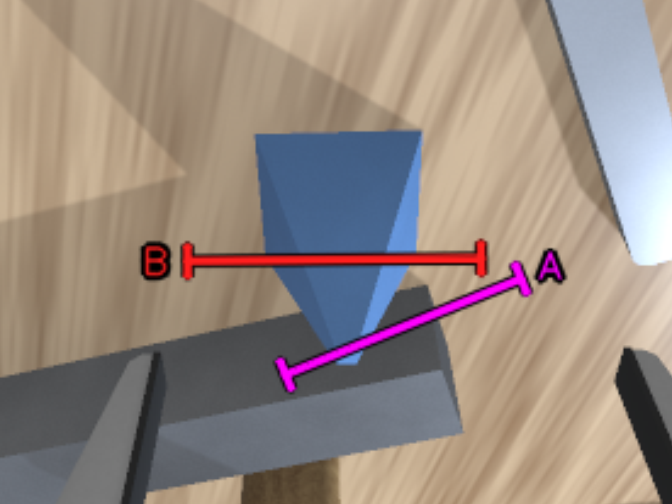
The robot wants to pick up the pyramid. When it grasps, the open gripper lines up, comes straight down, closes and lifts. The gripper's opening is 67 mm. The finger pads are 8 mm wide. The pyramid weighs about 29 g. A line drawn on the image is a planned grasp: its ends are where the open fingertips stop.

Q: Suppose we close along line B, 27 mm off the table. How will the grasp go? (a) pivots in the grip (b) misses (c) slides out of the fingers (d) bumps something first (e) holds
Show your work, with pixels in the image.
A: Open fingertips: (187, 261) and (481, 258)
Way in: clear.
The fingers overlap it by 23 mm from their tips.
Width at the pads: 21 mm
Once gripped, the pads press on it about 20° from head-on.
Weight: about 29 g
Center of mass: (341, 233), 4 mm horizontally from the middle of where it's gripped
The pads can hold that.
Answer: e
